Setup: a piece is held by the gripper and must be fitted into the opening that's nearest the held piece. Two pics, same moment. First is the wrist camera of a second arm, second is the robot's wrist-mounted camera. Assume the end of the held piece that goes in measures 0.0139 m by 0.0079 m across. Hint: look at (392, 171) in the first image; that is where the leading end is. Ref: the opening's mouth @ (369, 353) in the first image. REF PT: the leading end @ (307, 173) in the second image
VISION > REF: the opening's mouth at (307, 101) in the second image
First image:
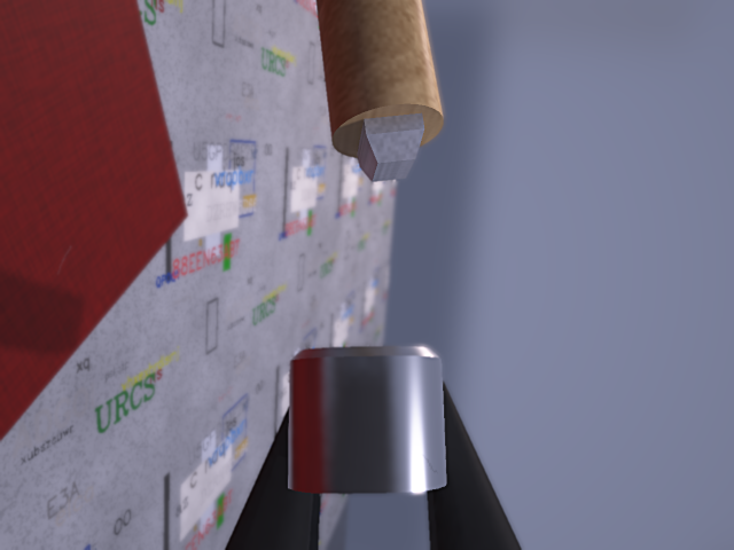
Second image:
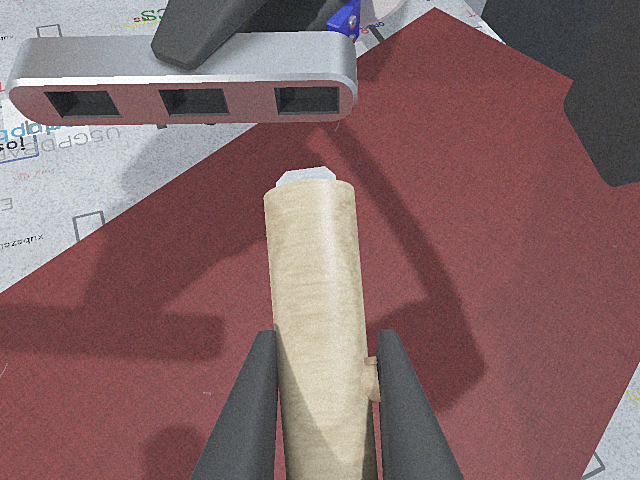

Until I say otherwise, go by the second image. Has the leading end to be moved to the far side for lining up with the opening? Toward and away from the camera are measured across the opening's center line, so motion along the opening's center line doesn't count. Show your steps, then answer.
The second image: leading end at (307, 173), opening at (307, 101)
The first image: leading end at (392, 171), opening at (369, 353)
Let g be the gap along the axis, d the offset away from the second image's camera, and s the offset to the right in the second image
s ≈ 0.2 mm
In the second image it looks 16.9 mm out along the axis: 0.75 g + 0.66 d = 16.9
In the first image it looks 3.8 mm across the axis (right is positive): -1.0 d - 0.09 s = 3.8
Solving: g = 25.9 mm, d = -3.8 mm
=> Yes
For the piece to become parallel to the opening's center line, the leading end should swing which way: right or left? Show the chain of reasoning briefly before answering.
Leading end at (307, 173)
50 mm back along its center line: (324, 389)
If it were straight, that would be at (303, 386)
The difference has a component of 22.0 px right
At about 4.94 px/mm, that's 22.0 / 4.94 = 4.5 mm
Its tail end leans asin(4.5 / 50) = 5° that way, so its leading end points left
=> Right
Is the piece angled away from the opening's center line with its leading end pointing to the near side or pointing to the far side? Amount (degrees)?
7° to the near side
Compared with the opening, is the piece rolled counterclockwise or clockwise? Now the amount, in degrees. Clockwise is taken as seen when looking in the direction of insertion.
6° counterclockwise
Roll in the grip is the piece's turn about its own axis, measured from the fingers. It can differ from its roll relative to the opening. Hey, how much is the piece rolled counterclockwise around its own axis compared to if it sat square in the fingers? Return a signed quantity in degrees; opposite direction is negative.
6
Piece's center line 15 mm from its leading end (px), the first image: (378, 73)
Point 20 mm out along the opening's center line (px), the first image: (366, 211)
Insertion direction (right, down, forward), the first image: [0.02, 0.98, -0.21]
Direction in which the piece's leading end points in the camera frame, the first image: [0.14, 0.98, -0.13]
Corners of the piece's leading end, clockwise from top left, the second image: (286, 171), (324, 166), (327, 176), (290, 180)
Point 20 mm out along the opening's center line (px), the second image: (306, 162)
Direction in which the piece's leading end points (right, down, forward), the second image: [-0.08, -0.93, 0.35]
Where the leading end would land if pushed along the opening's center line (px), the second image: (308, 91)
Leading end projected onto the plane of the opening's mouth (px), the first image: (397, 352)
